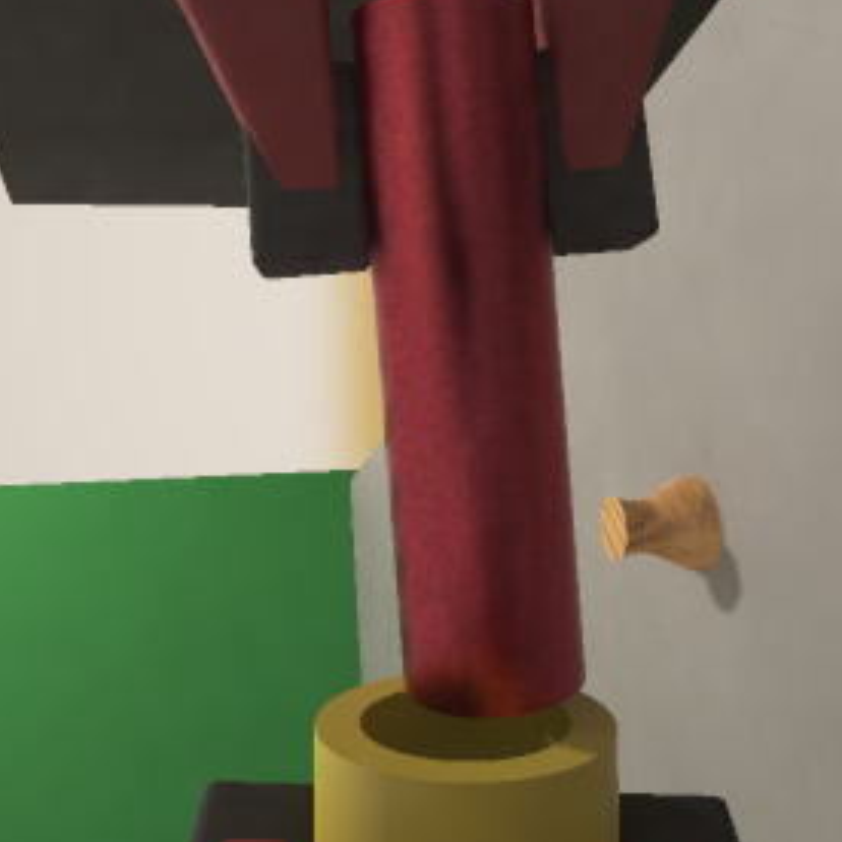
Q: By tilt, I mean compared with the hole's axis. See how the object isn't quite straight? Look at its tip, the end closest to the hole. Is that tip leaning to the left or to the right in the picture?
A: Right
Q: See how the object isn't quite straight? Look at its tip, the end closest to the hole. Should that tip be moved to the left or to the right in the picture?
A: Left
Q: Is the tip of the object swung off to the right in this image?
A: Yes.
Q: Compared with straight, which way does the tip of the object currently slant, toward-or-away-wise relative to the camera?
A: Away from the camera
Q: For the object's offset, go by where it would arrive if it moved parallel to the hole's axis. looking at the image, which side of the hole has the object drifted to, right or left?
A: right
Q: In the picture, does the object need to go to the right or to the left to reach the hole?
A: It needs to go to the left.
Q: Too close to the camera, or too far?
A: Too far.
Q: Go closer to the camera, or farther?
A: Closer.
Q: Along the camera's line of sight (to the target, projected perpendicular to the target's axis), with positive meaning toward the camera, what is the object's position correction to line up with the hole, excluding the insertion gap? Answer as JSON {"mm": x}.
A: {"mm": 6}
